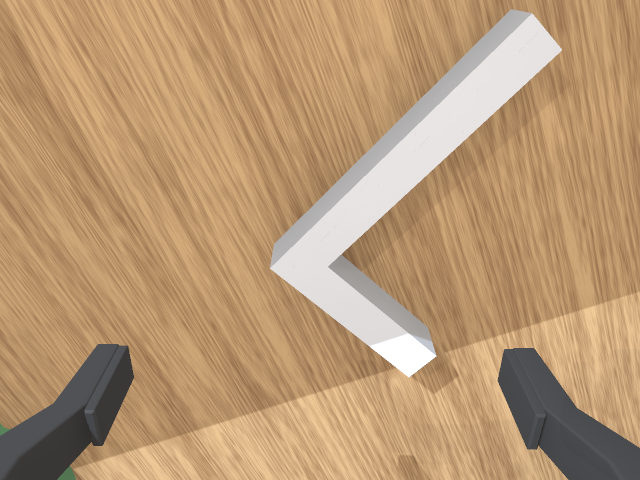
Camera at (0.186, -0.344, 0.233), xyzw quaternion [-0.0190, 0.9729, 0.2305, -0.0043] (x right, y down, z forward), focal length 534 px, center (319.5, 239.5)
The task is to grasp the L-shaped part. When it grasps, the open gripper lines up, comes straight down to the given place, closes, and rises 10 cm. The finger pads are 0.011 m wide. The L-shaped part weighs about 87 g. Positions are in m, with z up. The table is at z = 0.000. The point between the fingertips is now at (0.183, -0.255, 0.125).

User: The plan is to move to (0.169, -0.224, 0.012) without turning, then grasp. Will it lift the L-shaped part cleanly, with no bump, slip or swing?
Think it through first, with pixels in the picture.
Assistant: Open fingertips: (246, 256) and (446, 258)
Their height above the table: 0.012 m
Way in: clear.
The fingers overlap it by 0.012 m from their tips.
Width at the pads: 0.034 m
Once gripped, the pads press on it about 20° from head-on.
Weight: about 87 g
Center of mass: (387, 216), 0.042 m horizontally from the middle of where it's gripped
The pads can hold that.
Answer: Yes.
